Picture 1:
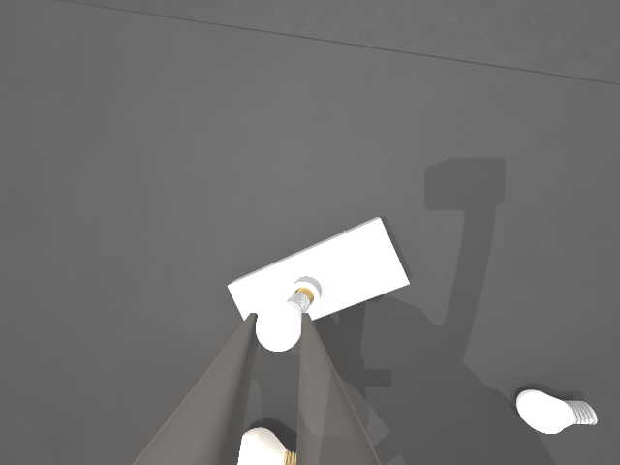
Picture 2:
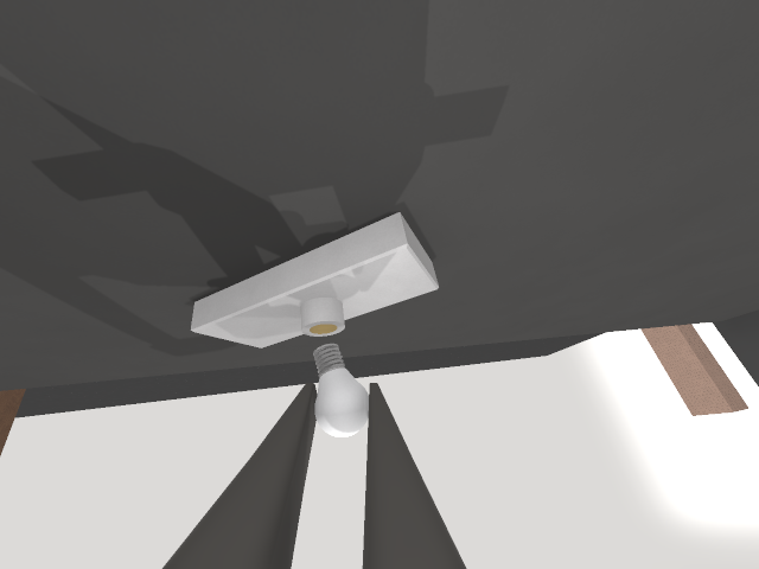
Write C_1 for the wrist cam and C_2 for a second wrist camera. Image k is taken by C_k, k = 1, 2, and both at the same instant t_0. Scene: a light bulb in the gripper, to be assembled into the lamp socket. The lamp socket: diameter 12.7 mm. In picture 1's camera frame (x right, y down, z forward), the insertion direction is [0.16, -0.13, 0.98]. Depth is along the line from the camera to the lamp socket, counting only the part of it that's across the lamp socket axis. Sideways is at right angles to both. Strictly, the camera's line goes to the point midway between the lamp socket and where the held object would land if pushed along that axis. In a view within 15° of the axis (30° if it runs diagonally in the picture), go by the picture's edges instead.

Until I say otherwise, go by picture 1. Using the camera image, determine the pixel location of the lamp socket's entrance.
(303, 297)

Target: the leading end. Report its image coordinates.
(300, 301)

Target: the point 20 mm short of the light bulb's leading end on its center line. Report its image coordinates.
(284, 319)

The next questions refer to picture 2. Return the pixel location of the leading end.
(325, 349)

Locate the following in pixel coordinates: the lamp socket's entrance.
(323, 329)

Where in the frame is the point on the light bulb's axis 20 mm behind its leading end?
(338, 392)

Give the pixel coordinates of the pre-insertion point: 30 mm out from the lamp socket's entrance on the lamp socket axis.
(328, 398)

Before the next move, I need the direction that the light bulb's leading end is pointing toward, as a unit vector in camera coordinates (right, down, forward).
[-0.36, -0.78, 0.51]

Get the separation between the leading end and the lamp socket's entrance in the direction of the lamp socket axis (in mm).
9.2

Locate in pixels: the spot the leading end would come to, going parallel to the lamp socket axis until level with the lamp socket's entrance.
(324, 330)

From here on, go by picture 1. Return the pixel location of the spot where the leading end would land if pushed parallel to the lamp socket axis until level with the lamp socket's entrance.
(303, 295)

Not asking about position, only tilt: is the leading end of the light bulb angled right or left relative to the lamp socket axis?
right

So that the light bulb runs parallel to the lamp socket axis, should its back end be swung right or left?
right

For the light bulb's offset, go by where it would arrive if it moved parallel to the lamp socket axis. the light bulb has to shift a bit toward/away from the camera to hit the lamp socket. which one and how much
away, 1.0 mm

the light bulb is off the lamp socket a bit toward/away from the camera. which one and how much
toward, 1.0 mm

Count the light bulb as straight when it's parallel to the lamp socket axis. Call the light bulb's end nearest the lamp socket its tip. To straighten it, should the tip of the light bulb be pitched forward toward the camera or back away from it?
The tip should be pitched back away from the camera.

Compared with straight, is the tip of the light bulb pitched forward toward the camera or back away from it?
The tip is pitched forward toward the camera.

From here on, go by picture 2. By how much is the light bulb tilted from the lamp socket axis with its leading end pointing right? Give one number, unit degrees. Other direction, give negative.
-11
